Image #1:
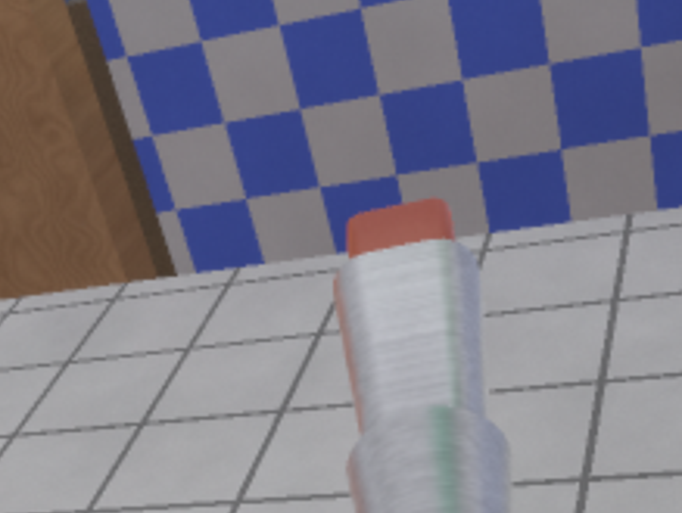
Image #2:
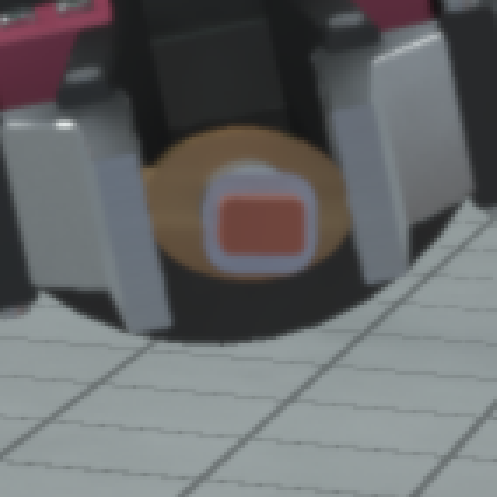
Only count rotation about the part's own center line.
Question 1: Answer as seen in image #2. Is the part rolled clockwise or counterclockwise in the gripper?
Clockwise

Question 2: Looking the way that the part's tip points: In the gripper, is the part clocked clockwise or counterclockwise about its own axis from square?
Counterclockwise

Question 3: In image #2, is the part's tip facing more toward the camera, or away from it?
Toward

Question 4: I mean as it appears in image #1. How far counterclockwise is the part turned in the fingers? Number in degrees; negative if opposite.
12

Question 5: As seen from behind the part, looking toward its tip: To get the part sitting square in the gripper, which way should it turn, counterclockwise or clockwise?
Clockwise

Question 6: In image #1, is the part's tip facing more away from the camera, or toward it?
Away
